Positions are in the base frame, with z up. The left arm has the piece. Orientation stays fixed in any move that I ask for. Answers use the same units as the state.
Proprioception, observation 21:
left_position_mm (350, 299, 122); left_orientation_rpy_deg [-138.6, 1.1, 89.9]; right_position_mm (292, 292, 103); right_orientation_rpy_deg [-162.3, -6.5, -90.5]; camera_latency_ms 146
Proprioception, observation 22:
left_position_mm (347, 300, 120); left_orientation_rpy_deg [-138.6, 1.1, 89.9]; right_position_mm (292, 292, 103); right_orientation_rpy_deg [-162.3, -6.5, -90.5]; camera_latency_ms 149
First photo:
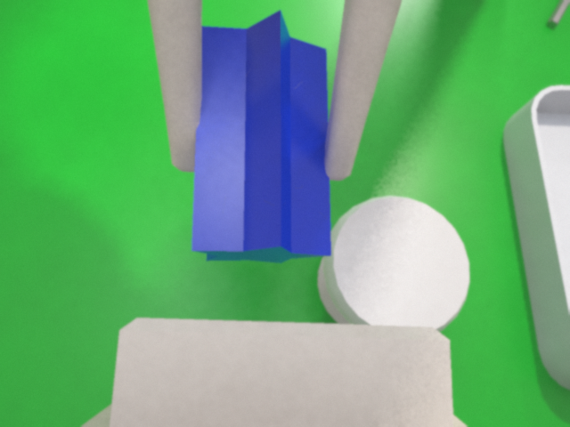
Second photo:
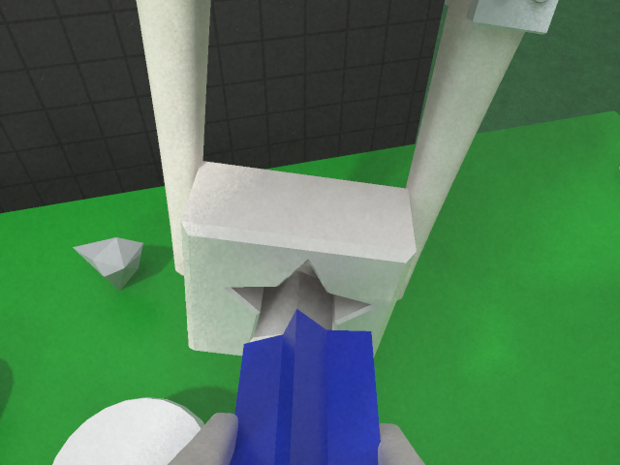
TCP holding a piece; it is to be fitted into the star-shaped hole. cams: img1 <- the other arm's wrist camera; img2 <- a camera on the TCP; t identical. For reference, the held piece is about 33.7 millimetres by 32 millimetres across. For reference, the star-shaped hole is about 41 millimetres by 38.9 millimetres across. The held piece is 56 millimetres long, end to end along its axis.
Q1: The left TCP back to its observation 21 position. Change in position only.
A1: (3, -1, 2)
